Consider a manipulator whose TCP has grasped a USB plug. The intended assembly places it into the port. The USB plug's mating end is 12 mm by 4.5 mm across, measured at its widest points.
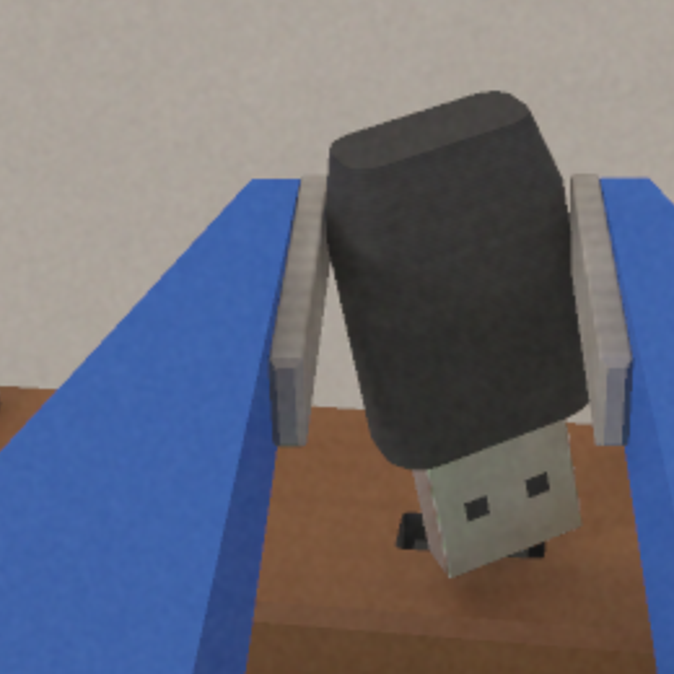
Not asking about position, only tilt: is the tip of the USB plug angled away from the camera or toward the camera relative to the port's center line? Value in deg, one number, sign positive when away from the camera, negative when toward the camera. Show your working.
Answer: If it were straight, the USB plug would be seen about 51° from end-on
It's seen about 53° from end-on
Its tail end leans 53 - 51 = 2° away from the camera, so its tip points toward the camera
=> -2

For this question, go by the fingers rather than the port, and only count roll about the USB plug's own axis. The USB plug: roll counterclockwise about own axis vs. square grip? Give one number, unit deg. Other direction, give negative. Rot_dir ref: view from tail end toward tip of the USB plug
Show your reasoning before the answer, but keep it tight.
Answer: Across its tip, its midline runs from [439, 566] to [572, 513]
Square in the fingers, that would run from [434, 549] to [579, 529]
So it's rolled about 22° counterclockwise
=> +22

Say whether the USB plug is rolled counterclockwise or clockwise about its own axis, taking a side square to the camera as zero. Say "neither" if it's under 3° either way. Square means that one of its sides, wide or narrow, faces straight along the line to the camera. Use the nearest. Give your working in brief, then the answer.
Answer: Across its tip, its midline runs from [439, 566] to [572, 513]
Square to the camera, that would run from [434, 553] to [579, 526]
So it's rolled about 18° counterclockwise
=> Counterclockwise

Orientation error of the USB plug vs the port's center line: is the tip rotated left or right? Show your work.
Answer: Tip at [506, 539]
30 mm back along its center line: [445, 213]
If it were straight, that would be at [512, 212]
The difference has a component of 66.7 px left
At about 13.71 px/mm, that's 66.7 / 13.71 = 4.9 mm
Its tail end leans asin(4.9 / 30) = 9° that way, so its tip points right
=> Right

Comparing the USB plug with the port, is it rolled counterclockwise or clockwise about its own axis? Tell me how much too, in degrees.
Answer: Counterclockwise, 29°

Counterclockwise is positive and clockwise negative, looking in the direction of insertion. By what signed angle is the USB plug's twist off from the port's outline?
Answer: +29°

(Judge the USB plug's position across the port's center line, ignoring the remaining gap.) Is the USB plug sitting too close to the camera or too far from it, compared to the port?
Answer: Too close

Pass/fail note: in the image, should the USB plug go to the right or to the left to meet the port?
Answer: To the left

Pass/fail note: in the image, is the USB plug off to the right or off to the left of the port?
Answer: Off to the right
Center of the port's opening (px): [472, 535]
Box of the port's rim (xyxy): [394, 511, 548, 559]
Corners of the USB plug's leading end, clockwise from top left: [429, 551], [560, 500], [584, 527], [449, 581]
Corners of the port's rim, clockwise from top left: [402, 511], [548, 522], [544, 559], [394, 548]
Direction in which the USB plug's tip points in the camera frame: [0.17, 0.87, 0.46]
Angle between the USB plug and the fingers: 90°
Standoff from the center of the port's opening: 2.7 mm
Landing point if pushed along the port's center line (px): [506, 566]
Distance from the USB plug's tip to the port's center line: 4.9 mm
